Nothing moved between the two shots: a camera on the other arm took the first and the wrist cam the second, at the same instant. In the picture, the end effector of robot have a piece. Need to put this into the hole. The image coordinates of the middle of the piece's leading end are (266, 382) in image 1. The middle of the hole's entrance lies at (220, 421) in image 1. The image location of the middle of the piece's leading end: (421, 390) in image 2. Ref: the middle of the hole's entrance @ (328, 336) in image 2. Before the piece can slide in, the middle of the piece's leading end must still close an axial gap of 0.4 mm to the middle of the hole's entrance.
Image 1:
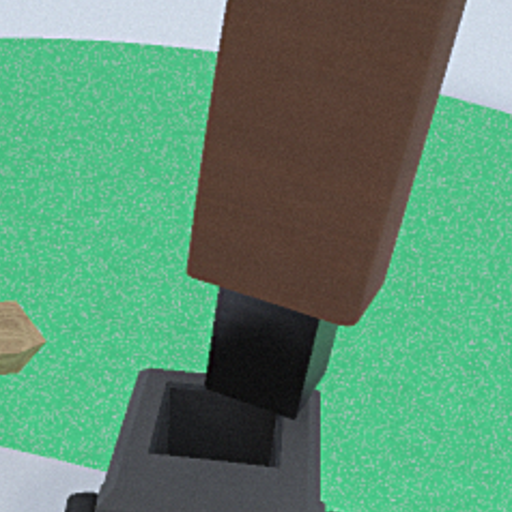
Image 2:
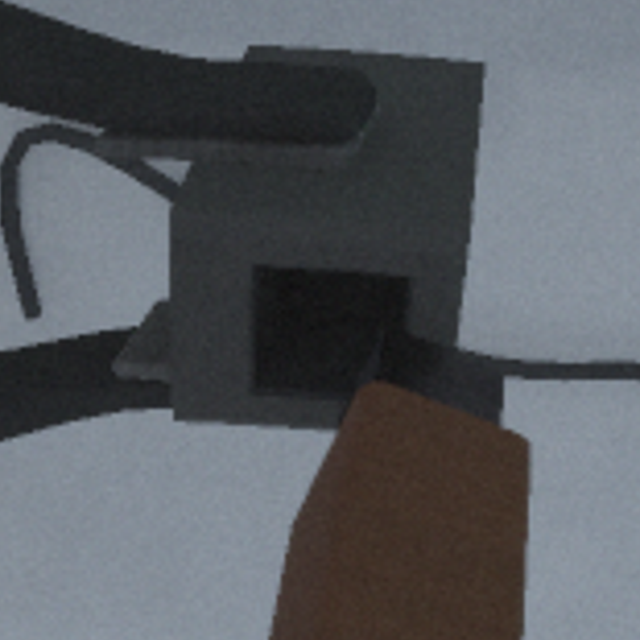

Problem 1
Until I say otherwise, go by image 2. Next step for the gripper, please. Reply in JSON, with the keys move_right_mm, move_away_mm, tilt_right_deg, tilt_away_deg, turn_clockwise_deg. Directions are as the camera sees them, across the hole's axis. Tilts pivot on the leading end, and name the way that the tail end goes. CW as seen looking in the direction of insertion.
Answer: {"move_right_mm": -8.9, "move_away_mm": -4.2, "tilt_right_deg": 1, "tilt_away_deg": -3, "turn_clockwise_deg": -18}
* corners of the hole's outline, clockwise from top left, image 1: (170, 384), (279, 396), (275, 464), (153, 450)
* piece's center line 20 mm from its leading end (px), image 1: (298, 231)
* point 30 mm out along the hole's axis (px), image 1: (249, 162)
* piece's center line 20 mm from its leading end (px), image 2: (402, 530)
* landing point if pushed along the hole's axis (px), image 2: (421, 388)
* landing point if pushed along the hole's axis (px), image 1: (266, 385)

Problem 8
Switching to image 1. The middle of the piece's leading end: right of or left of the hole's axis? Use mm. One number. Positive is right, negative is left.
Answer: 5

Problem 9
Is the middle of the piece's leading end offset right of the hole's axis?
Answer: yes

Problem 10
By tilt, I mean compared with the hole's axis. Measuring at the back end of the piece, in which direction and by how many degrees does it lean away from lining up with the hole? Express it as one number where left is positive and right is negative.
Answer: -3°

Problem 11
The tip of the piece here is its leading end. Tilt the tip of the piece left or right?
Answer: Right
